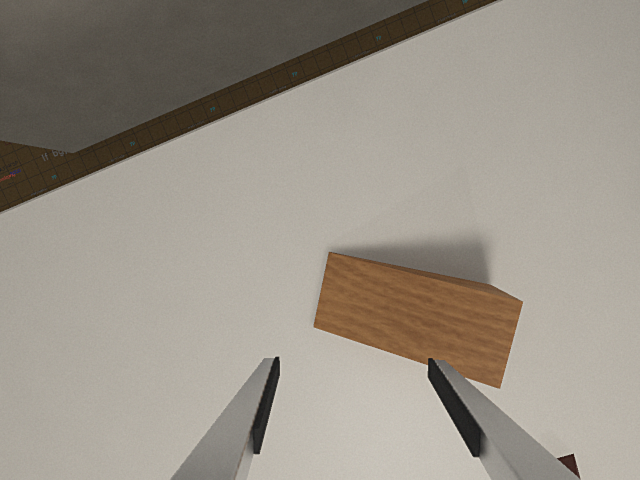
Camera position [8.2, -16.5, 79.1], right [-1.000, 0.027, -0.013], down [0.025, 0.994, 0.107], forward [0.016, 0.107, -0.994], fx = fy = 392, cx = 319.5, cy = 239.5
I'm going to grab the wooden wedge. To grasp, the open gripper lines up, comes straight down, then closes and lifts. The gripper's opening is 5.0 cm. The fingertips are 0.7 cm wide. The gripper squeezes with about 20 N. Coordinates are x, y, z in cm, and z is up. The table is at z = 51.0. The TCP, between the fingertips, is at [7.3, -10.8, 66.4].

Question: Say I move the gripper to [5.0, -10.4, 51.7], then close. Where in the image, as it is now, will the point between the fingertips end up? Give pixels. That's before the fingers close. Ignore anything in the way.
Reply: [371, 283]

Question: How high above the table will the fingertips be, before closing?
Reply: 0.7 cm

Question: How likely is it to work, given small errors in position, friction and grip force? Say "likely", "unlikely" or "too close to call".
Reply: unlikely

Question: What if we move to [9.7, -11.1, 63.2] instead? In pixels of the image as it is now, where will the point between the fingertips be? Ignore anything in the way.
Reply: [291, 328]

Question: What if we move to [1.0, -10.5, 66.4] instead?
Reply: [543, 370]

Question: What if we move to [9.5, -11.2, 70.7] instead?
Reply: [272, 434]

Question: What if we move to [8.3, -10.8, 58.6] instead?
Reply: [325, 305]

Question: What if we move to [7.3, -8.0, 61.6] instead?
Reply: [347, 380]

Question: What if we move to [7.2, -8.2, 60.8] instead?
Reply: [348, 369]

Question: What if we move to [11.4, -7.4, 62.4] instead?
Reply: [258, 402]
